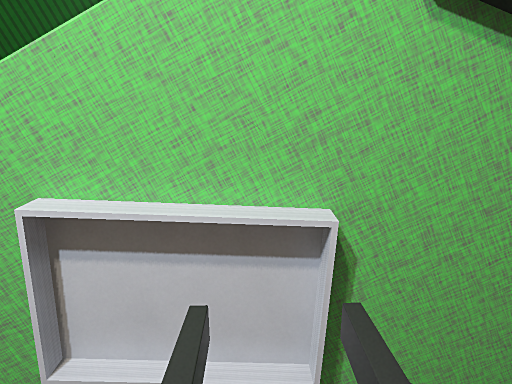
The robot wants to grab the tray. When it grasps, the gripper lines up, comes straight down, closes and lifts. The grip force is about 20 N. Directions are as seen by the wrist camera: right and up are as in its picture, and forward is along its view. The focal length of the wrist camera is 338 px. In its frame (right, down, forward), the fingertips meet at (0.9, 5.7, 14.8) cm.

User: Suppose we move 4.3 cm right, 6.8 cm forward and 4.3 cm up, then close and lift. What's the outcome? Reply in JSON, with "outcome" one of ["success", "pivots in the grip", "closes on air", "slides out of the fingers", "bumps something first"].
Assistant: {"outcome": "bumps something first"}

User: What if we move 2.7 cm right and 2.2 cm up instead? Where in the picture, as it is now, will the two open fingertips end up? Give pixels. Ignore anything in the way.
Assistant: (270, 273) and (402, 270)

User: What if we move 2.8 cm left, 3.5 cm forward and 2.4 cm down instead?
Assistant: (165, 343) and (272, 341)

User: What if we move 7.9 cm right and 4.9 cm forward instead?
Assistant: (356, 290) and (455, 289)

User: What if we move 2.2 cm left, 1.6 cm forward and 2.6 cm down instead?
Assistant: (167, 365) and (287, 363)

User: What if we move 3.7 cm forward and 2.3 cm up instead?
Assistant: (218, 255) and (324, 253)

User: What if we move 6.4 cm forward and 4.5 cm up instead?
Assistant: (223, 212) and (315, 211)

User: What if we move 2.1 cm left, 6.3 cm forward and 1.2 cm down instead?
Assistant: (189, 303) and (282, 301)
